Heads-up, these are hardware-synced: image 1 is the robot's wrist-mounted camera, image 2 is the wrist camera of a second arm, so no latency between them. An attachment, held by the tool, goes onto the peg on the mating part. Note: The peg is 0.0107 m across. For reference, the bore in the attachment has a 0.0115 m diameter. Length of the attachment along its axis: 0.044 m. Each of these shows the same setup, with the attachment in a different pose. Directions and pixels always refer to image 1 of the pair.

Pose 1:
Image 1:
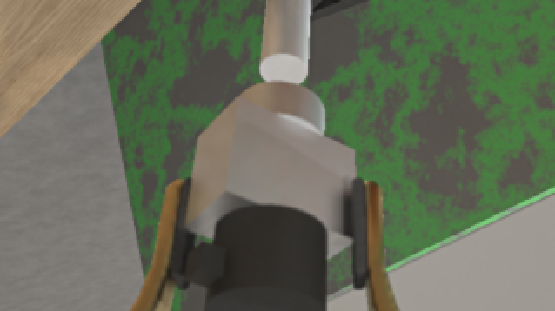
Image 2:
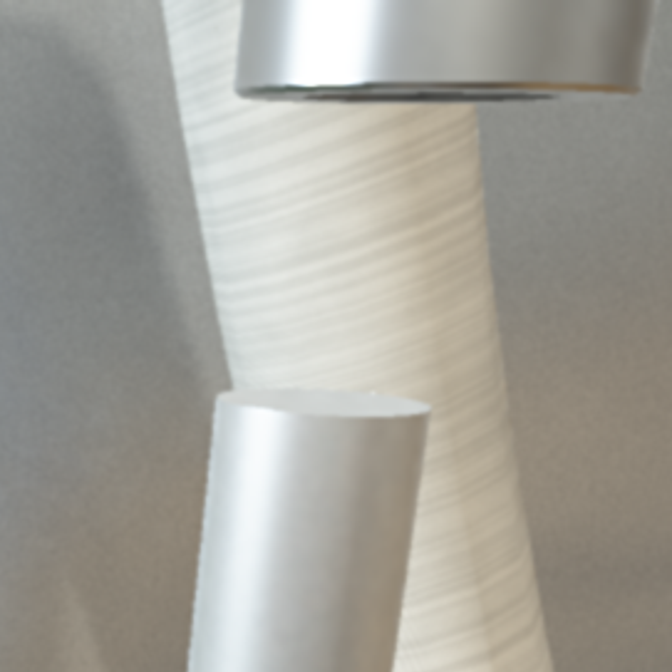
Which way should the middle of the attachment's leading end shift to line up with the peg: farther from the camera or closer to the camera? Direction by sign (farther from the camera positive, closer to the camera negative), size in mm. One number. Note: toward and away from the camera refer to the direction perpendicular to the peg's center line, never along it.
4
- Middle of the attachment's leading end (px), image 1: (280, 110)
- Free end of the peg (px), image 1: (283, 70)
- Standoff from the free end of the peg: 15 mm

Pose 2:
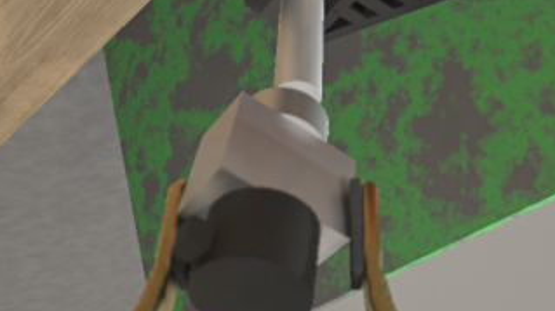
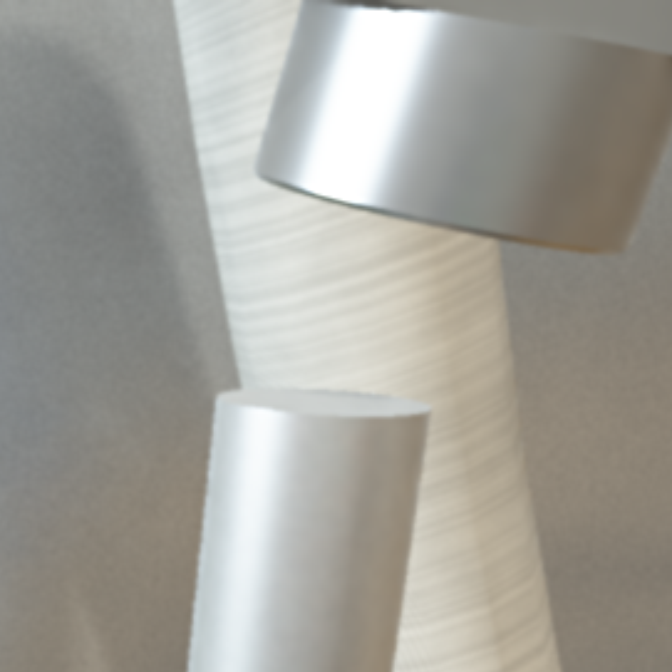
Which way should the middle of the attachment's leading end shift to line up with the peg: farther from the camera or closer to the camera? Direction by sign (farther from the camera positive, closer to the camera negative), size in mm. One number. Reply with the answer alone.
3
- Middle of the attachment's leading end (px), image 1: (285, 120)
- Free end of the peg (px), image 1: (297, 97)
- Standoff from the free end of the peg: 10 mm

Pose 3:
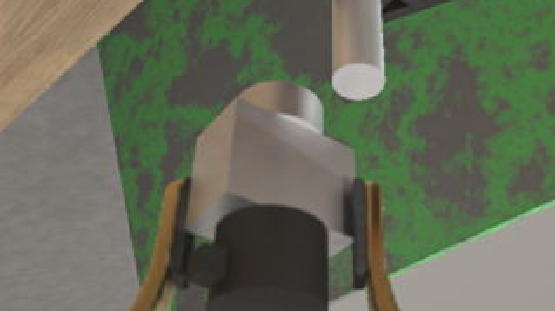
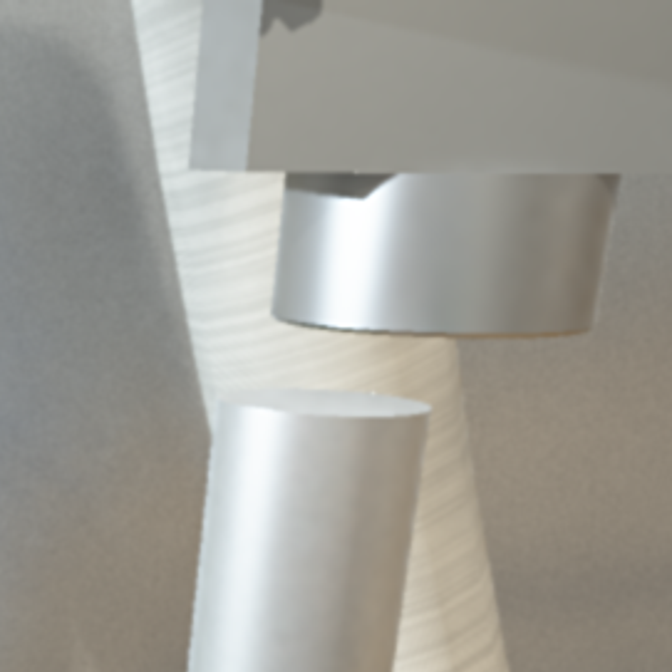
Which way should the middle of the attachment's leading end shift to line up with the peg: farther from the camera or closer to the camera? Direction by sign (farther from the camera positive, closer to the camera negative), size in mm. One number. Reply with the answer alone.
-6
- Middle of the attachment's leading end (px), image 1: (278, 110)
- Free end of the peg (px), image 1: (358, 82)
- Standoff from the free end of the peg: 3 mm
